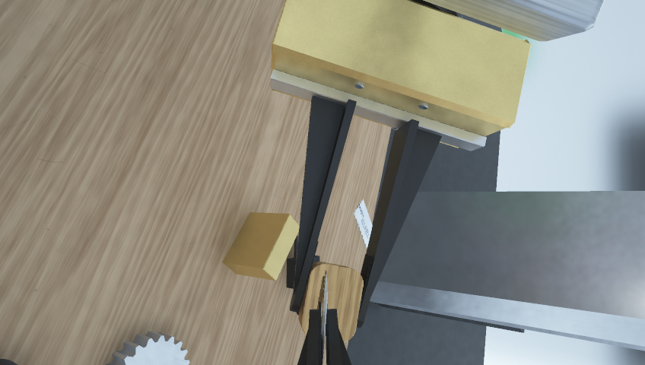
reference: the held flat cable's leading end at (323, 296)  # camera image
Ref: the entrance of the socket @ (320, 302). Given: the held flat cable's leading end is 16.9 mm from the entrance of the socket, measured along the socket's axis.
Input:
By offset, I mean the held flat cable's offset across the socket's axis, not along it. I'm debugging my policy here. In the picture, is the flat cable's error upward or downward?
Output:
Upward

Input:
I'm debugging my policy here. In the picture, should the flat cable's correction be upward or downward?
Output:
Downward

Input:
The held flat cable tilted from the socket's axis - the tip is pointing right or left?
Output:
right

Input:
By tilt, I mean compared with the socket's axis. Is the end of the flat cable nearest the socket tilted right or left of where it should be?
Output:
right

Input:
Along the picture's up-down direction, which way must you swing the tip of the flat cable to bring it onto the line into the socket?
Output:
Downward

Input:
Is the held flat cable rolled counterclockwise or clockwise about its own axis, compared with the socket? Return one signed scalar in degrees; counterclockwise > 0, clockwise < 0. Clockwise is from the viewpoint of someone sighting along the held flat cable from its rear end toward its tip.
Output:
+7

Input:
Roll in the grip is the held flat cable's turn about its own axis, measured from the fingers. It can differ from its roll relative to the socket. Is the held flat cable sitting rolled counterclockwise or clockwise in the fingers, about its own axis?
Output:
clockwise
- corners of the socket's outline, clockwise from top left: (322, 276), (326, 277), (317, 328), (313, 328)
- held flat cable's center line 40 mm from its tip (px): (324, 323)
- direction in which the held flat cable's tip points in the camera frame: [0.00, 0.07, 1.00]
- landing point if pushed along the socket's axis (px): (318, 291)
